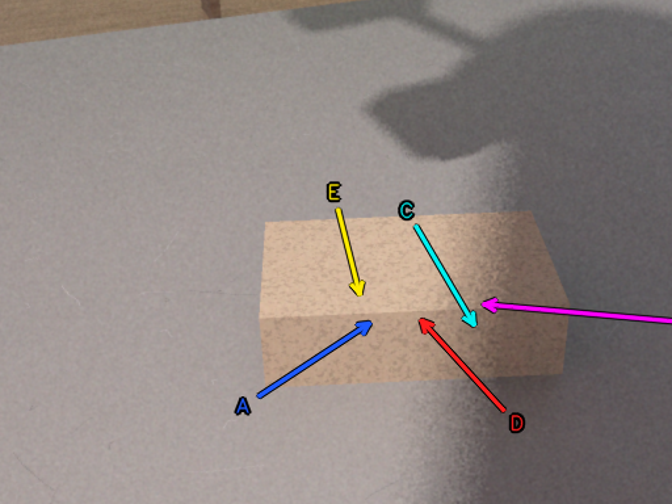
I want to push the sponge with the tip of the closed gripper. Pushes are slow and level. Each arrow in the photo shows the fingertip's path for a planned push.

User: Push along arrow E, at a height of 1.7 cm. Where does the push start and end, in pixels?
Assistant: From (338, 209) to (359, 293)

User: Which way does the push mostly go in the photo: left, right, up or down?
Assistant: down

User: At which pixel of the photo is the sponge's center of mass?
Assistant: (406, 294)

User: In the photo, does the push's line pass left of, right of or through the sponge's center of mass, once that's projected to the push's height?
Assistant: Left of it

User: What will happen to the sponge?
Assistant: It slides, and turns counterclockwise by about 35° (seen from above).
